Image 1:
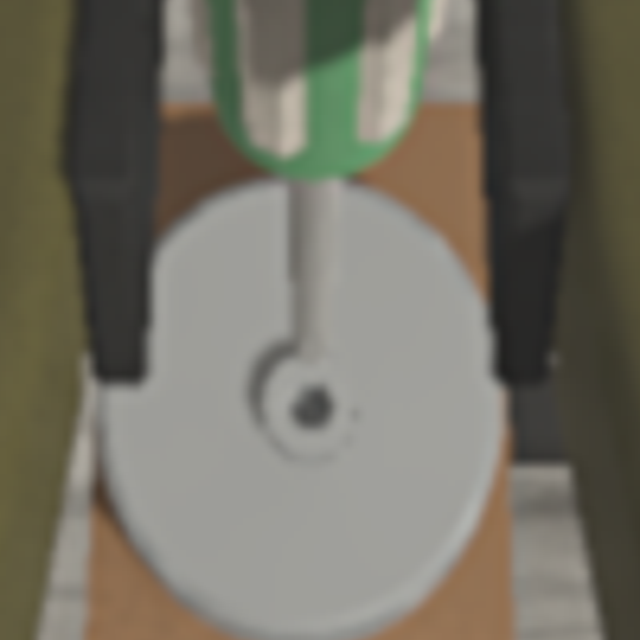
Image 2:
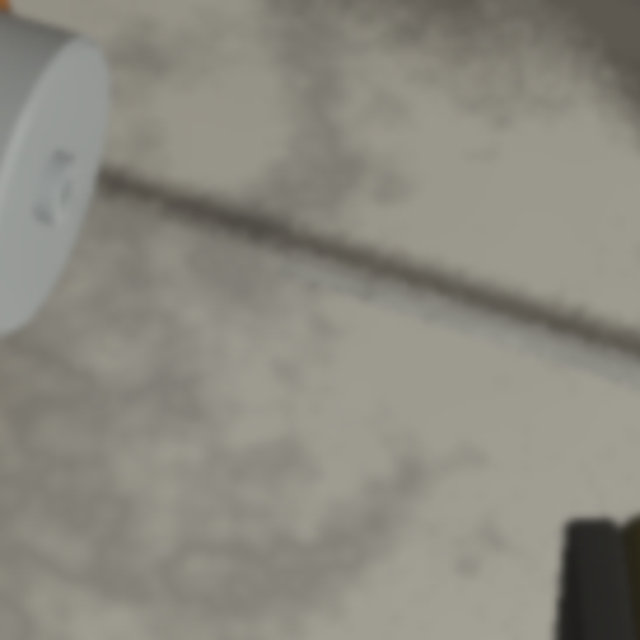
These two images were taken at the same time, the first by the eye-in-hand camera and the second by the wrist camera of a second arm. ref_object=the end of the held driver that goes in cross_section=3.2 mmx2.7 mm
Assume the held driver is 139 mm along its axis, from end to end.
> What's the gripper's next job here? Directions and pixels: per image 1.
It's lined up and straight, so slide it straight in.
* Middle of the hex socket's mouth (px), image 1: [310, 405]
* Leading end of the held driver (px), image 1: [311, 345]
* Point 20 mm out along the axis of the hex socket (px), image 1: [309, 360]
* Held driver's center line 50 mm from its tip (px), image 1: [313, 191]
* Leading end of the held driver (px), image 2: [286, 261]
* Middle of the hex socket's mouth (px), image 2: [67, 191]
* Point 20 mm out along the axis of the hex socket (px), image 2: [232, 243]
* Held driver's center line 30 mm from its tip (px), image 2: [546, 343]
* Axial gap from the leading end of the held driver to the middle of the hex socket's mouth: 26.4 mm
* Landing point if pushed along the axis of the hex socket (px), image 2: [67, 192]
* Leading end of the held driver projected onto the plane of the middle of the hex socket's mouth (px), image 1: [311, 405]
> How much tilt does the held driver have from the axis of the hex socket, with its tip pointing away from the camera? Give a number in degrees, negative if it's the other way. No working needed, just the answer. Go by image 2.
0
